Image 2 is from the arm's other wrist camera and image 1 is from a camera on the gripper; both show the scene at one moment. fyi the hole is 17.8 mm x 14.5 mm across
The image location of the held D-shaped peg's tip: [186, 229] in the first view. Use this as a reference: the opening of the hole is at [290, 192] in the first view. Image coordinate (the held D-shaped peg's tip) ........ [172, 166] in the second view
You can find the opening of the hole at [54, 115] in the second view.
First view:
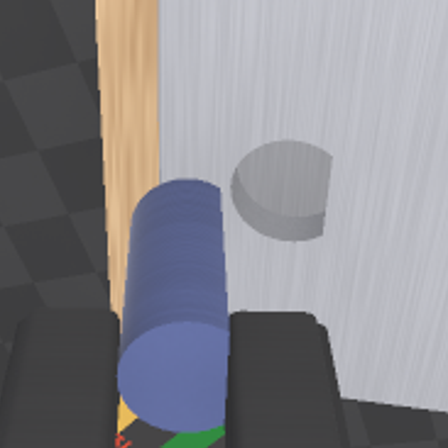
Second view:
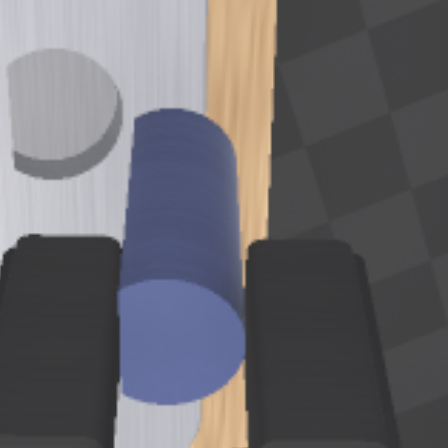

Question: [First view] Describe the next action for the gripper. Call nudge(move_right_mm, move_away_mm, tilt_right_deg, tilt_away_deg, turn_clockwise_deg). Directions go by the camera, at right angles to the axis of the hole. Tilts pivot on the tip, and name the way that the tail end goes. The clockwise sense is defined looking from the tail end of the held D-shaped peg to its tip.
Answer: nudge(13.1, -0.3, -9, 9, 0)
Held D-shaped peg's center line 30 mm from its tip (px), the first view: [186, 357]
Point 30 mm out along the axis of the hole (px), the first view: [264, 323]
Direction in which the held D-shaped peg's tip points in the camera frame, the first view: [0.00, -0.59, 0.81]
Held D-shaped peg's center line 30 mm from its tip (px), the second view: [166, 318]
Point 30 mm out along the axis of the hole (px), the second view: [75, 216]
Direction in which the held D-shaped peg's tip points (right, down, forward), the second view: [0.00, -0.59, 0.81]
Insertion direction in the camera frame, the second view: [-0.18, -0.49, 0.86]
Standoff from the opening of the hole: 14.4 mm
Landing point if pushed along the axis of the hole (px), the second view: [154, 123]
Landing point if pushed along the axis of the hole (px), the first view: [204, 173]

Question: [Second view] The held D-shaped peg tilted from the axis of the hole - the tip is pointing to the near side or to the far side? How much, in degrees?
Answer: Near side, 4°

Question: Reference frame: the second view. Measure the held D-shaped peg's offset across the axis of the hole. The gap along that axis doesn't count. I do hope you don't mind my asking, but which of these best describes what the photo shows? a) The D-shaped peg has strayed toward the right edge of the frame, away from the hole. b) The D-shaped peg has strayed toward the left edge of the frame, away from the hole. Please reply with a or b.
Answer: a
